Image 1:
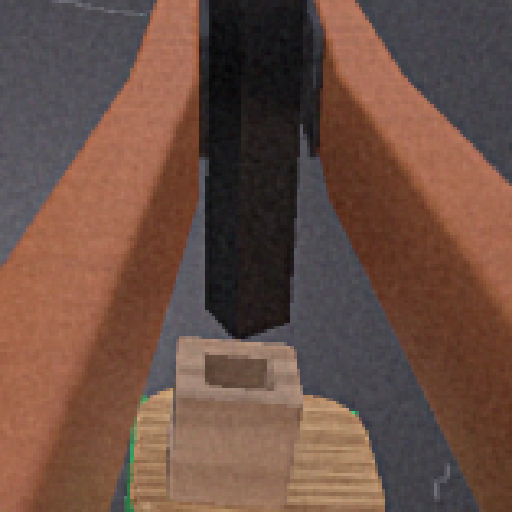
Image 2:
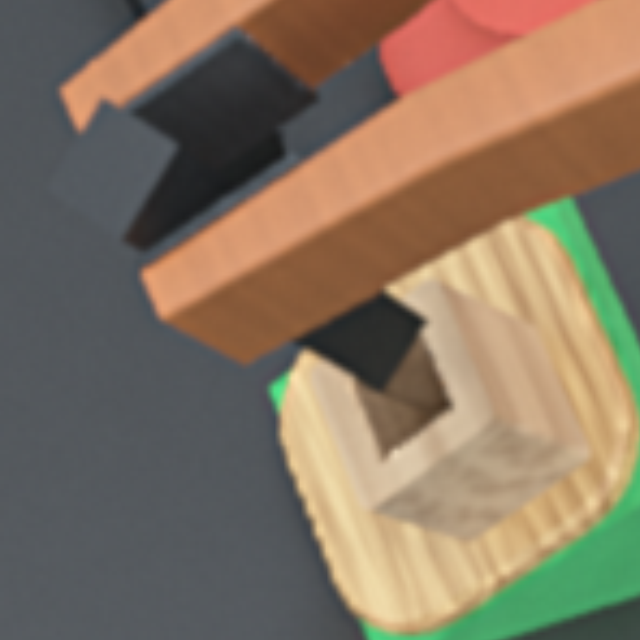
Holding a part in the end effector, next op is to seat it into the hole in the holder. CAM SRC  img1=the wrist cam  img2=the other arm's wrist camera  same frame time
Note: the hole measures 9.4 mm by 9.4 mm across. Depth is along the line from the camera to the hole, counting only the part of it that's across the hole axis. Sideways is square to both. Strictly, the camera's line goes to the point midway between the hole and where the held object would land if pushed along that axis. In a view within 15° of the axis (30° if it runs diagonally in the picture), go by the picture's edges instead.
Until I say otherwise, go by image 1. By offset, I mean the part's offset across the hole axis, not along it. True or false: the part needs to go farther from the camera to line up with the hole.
True

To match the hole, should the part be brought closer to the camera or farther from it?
Farther

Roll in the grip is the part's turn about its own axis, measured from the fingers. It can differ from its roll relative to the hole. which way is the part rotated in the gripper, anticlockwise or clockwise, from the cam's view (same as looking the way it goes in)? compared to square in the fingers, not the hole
anticlockwise

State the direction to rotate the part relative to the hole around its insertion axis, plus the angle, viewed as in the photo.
clockwise, 28°

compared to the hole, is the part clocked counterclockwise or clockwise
counterclockwise

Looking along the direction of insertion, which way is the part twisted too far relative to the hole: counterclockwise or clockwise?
counterclockwise

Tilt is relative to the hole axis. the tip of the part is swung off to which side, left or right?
right

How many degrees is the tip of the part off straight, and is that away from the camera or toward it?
11°, away from the camera

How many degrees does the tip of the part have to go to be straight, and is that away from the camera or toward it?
11°, toward the camera

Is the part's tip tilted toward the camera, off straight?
No.
